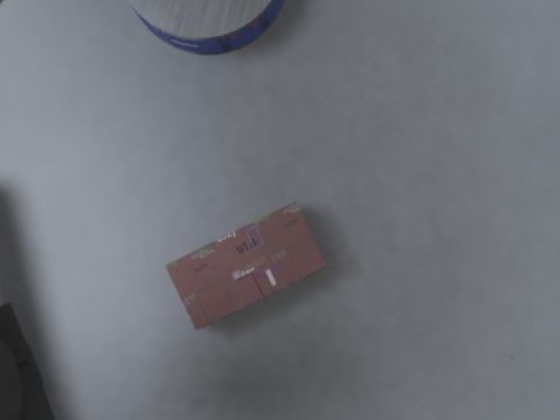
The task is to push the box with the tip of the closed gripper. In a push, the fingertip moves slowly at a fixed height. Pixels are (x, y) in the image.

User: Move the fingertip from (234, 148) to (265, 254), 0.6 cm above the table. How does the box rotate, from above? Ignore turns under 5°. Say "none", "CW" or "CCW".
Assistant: CW
